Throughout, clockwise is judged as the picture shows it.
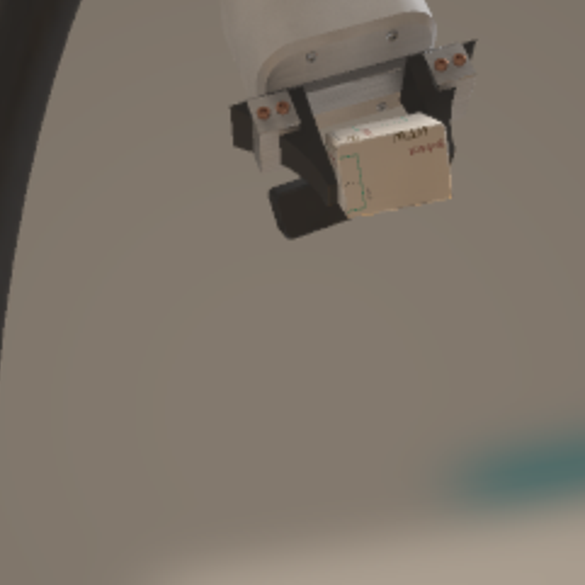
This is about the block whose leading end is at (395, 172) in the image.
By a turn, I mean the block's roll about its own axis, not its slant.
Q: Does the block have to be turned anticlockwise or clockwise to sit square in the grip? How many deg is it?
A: Anticlockwise, 3 degrees
